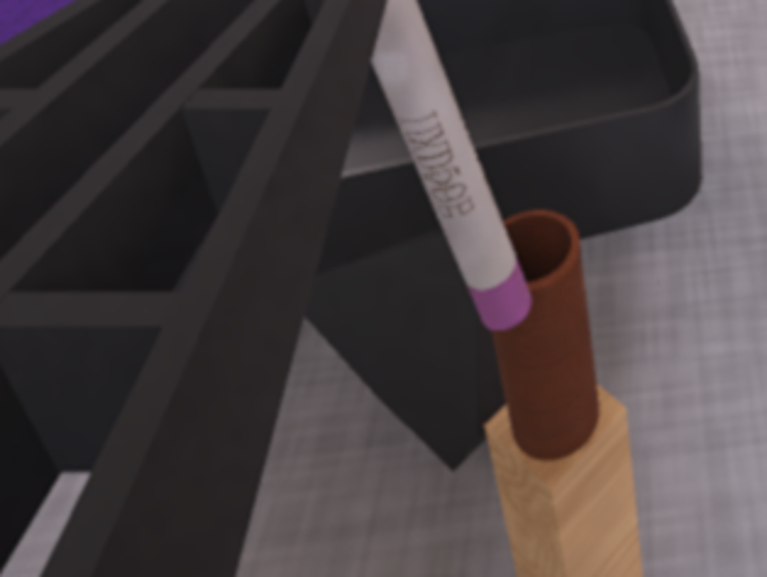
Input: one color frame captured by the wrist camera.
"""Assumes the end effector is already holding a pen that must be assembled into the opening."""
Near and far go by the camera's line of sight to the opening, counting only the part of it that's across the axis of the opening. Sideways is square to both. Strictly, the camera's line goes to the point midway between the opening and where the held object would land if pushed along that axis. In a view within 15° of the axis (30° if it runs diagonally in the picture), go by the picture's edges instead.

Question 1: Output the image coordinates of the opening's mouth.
[529, 247]

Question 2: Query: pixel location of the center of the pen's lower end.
[508, 312]

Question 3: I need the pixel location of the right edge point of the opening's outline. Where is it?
[571, 235]

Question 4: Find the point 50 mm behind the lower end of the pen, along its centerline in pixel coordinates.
[417, 87]

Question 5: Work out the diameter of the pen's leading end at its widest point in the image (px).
41 px

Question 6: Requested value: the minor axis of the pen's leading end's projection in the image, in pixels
28 px

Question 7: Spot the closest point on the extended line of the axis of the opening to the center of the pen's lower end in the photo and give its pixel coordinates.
[528, 238]

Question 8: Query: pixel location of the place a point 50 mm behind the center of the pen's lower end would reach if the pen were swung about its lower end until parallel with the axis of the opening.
[468, 86]

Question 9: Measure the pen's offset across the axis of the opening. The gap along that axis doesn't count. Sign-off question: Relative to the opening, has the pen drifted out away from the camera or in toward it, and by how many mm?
In toward the camera, 14.8 mm

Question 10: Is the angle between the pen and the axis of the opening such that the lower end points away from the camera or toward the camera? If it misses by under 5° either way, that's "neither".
neither

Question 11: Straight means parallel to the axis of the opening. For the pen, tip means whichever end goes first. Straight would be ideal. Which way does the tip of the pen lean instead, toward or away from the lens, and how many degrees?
Toward the lens, 4°

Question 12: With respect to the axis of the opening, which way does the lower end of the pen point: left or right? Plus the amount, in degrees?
right, 8°

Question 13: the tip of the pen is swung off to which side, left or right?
right
